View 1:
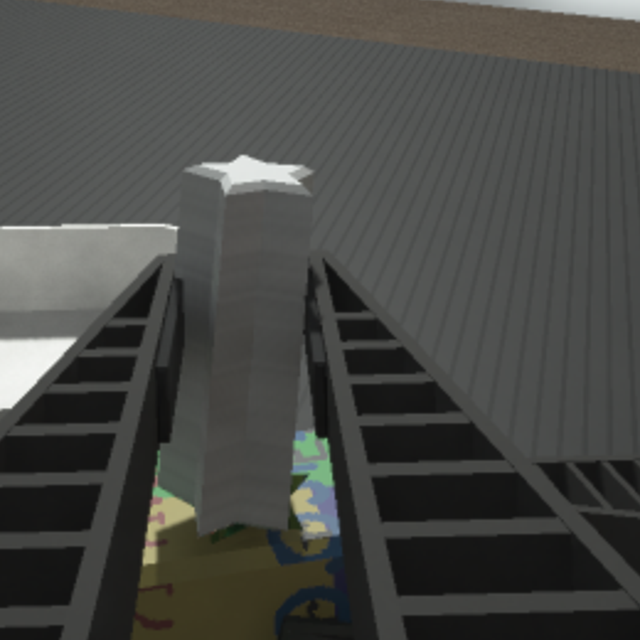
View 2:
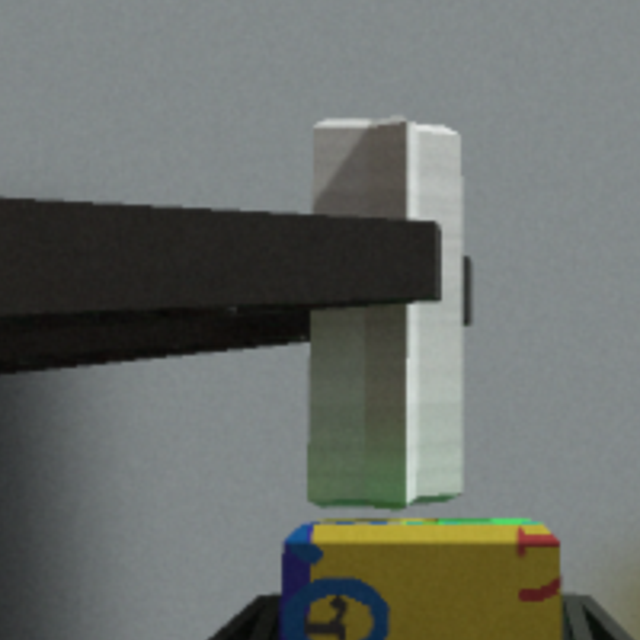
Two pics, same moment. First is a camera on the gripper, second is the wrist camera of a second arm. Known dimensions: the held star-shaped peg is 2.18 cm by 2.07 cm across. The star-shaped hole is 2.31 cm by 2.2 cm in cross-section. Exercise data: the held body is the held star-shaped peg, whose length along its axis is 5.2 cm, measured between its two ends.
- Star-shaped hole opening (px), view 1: (246, 497)
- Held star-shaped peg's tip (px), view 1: (229, 502)
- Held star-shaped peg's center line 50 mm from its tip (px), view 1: (254, 181)
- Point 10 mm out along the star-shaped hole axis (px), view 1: (244, 435)
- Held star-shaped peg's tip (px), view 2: (378, 502)
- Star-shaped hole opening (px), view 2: (407, 520)
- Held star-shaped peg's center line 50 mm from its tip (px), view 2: (381, 138)
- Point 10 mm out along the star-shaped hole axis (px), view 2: (408, 442)
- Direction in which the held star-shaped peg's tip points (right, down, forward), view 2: [0.00, 0.99, -0.17]
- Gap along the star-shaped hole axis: 2 mm
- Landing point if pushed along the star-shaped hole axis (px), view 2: (377, 520)
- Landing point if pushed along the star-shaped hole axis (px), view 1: (229, 516)

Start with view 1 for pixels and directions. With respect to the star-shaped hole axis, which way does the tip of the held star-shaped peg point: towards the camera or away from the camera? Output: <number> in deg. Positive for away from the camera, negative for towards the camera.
-1

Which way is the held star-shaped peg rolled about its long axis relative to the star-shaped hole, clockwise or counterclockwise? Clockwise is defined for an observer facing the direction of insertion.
Counterclockwise

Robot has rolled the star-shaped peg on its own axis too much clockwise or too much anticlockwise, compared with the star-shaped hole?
anticlockwise

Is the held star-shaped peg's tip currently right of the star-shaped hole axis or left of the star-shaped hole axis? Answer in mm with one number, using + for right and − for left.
-3

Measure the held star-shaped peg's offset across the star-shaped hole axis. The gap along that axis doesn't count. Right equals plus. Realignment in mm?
3 mm

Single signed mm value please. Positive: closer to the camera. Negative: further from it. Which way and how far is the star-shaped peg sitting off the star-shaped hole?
5

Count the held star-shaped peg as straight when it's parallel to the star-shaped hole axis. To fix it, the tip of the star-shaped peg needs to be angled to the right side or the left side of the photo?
It needs to be angled to the right side.

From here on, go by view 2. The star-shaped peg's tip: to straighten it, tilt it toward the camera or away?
Toward, by 6°.

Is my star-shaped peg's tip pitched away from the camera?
Yes.
